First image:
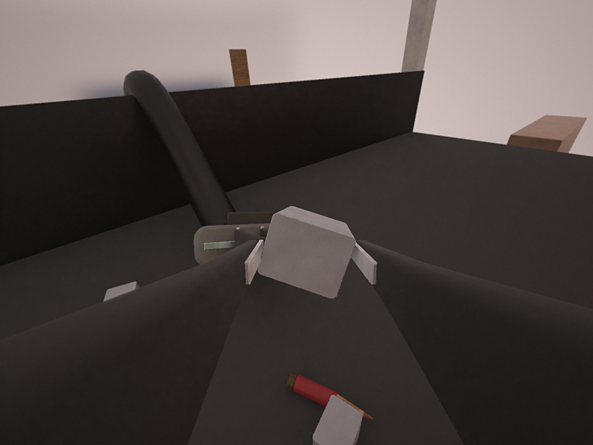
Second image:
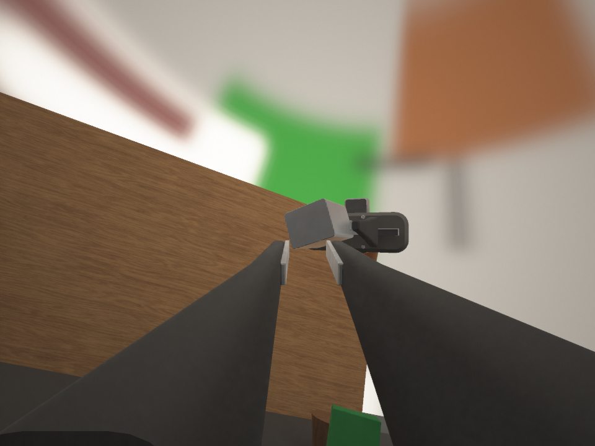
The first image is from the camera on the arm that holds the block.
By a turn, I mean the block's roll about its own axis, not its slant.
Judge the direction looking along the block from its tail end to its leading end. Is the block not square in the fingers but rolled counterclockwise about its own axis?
no
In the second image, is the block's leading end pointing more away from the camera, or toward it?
toward
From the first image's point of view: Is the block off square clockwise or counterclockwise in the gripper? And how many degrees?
17° clockwise
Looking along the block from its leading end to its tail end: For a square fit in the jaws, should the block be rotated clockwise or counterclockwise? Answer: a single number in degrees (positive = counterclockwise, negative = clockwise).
-17
